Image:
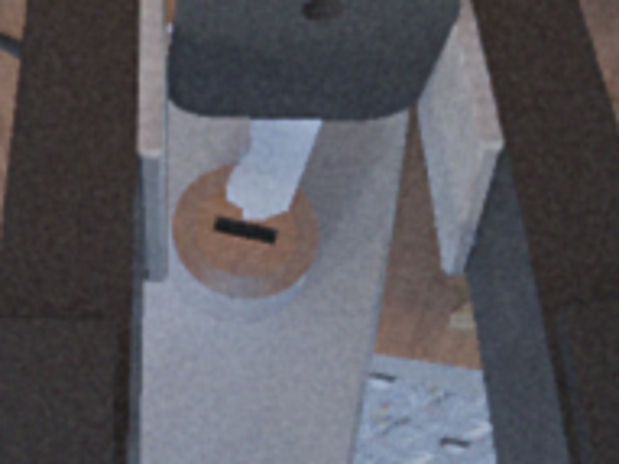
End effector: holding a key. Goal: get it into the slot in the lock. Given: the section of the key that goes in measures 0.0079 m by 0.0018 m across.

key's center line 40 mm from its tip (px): (305, 47)
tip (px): (252, 212)
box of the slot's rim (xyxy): [212, 214, 278, 245]
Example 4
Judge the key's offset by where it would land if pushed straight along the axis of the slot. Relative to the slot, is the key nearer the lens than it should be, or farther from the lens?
Nearer
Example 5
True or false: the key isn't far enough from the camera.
True
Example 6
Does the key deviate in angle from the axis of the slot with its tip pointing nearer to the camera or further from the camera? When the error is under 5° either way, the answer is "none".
none
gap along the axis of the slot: 11 mm
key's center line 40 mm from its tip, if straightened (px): (305, 47)
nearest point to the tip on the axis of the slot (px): (257, 195)
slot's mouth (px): (245, 230)
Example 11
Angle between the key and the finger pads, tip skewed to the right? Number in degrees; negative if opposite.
-5
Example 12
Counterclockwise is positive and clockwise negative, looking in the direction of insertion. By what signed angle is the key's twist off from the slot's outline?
+13°
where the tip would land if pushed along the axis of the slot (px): (241, 246)
